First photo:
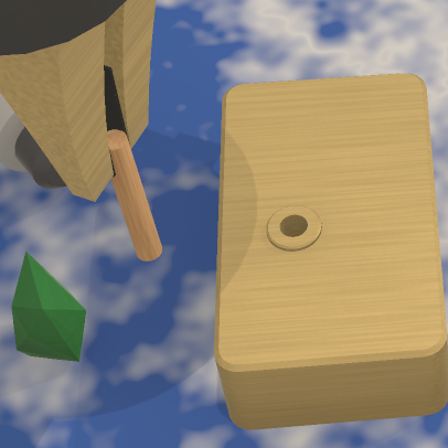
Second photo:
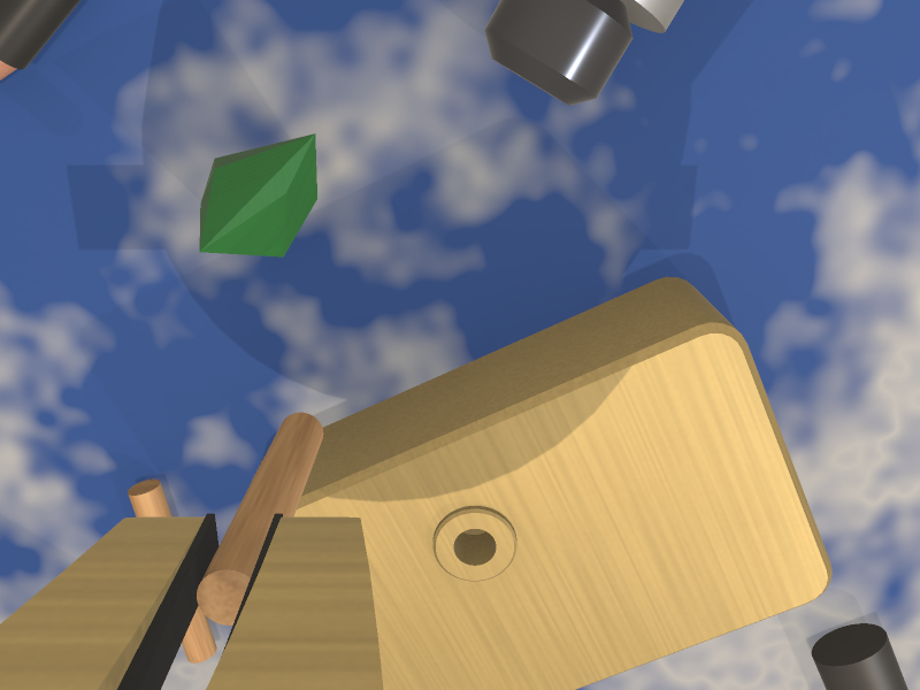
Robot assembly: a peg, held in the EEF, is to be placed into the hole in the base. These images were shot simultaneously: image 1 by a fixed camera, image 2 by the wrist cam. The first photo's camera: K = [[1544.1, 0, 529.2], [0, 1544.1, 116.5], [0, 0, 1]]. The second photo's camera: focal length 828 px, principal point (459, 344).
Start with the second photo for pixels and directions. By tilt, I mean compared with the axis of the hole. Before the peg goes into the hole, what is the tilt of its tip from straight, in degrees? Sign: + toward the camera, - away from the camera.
-2°
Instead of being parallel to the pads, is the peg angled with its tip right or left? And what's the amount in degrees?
Left, 1°
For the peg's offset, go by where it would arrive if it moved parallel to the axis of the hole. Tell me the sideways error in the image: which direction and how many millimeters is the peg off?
Left, 25.3 mm
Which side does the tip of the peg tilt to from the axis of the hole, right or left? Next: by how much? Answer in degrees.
0°
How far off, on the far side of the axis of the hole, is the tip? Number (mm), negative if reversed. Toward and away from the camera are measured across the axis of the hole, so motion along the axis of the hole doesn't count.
-18.7
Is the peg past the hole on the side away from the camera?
No
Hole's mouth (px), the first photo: (293, 225)
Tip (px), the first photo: (149, 250)
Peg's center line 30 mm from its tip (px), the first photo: (119, 158)
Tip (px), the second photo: (301, 432)
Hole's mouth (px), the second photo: (474, 547)
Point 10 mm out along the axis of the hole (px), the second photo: (476, 589)
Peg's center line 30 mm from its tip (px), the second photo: (244, 562)
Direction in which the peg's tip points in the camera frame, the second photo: [-0.01, -0.29, 0.96]
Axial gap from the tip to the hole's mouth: 8.5 mm
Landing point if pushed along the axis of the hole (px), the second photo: (313, 405)
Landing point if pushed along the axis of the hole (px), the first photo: (156, 274)
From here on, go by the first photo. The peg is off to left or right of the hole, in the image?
Left
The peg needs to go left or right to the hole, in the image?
Right
